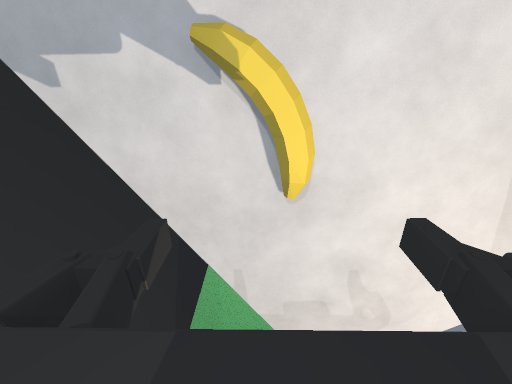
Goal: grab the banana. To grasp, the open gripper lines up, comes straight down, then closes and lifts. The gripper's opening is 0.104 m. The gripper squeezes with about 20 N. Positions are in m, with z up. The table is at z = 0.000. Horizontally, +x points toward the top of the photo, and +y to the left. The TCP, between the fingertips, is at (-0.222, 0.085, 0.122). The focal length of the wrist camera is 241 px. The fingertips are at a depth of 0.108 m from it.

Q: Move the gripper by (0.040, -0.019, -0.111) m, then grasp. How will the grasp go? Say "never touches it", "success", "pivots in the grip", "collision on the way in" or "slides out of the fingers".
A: success
